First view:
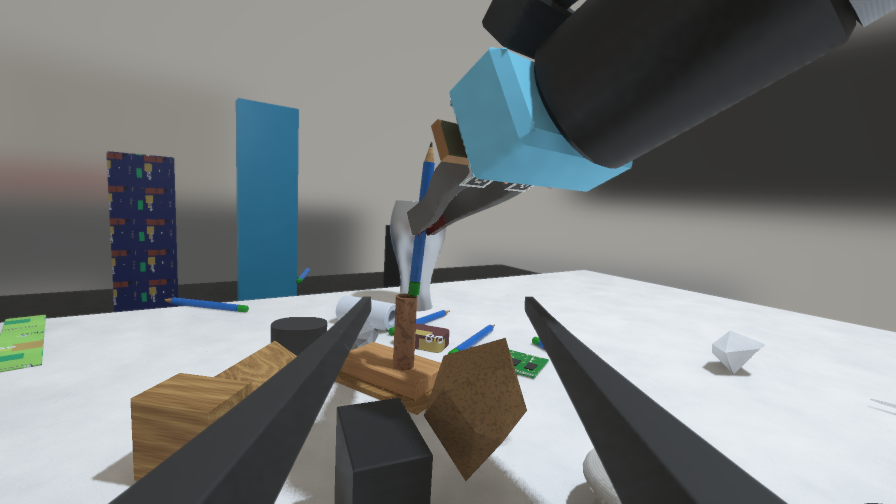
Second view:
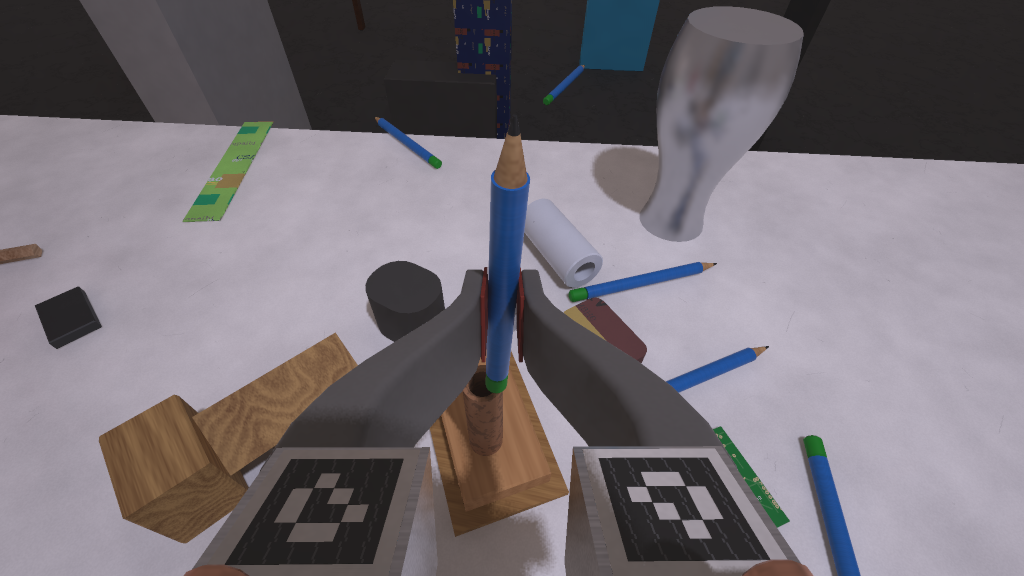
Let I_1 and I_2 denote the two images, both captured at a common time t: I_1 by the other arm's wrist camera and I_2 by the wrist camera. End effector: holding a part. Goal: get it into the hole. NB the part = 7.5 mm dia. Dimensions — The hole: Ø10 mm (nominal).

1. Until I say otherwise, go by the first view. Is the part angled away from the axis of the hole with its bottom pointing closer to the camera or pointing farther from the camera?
farther

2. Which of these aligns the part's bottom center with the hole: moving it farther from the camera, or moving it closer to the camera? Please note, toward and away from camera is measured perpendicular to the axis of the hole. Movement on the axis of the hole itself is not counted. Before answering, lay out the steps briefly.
The first view: bottom at (413, 295), hole at (406, 296)
The second view: bottom at (496, 384), hole at (482, 382)
Let g be the gap along the axis, d the offset away from the first view's camera, and s the offset to the right in the first view
s ≈ 4.5 mm
In the first view it looks 0.8 mm out along the axis: 0.97 g + 0.24 d = 0.8
In the second view it looks 4.8 mm across the axis (right is positive): 0.65 d + 0.76 s = 4.8
Solving: g = 0.3 mm, d = 2.1 mm
=> closer

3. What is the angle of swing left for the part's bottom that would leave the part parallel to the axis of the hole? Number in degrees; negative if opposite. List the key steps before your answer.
Bottom at (413, 295)
50 mm back along its center line: (422, 222)
If it were straight, that would be at (417, 221)
The difference has a component of 5.0 px right
At about 1.52 px/mm, that's 5.0 / 1.52 = 3.3 mm
Its top leans asin(3.3 / 50) = 4° that way, so its bottom points left
=> -4
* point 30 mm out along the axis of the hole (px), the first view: (408, 251)
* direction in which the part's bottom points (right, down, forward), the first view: [-0.13, 0.98, 0.15]
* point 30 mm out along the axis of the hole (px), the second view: (479, 332)
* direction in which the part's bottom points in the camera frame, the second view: [-0.06, 0.62, 0.79]
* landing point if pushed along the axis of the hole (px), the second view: (496, 384)
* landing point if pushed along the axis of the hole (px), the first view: (413, 295)
